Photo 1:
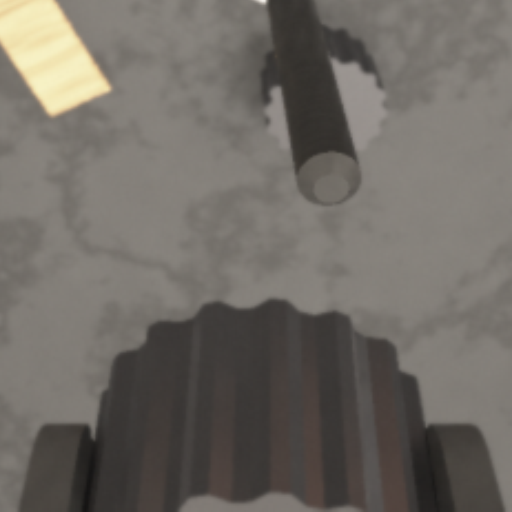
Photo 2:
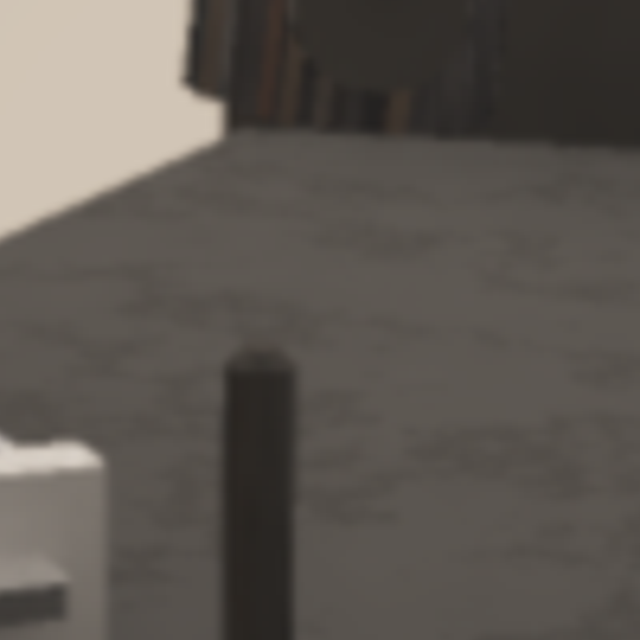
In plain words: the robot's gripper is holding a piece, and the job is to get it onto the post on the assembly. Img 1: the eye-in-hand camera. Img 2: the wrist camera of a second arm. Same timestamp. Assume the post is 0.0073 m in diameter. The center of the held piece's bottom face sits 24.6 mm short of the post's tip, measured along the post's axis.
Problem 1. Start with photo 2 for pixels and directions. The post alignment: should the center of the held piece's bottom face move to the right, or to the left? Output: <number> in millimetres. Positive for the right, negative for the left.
-6.6
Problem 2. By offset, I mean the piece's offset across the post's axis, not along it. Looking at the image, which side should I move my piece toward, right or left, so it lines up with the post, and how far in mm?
Left, 6.6 mm
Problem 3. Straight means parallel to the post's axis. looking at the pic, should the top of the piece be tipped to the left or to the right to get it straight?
left
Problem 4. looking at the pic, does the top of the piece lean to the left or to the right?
right
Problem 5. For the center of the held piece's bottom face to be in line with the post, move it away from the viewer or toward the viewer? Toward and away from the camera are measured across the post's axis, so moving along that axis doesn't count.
Away
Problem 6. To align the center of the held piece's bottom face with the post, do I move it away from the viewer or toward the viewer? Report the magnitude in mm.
8.4 mm away
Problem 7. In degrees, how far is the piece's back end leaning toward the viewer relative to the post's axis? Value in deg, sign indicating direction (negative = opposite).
+3.4
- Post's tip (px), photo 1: [331, 188]
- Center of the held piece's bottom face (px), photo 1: [260, 409]
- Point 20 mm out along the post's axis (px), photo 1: [360, 323]
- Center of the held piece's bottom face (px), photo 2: [336, 102]
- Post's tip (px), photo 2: [261, 346]
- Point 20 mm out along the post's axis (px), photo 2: [264, 139]
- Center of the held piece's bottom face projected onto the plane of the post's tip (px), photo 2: [330, 367]
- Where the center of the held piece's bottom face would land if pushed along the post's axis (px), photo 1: [245, 228]
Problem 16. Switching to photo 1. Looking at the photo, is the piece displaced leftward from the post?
Yes
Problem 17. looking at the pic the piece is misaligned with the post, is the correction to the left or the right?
to the right
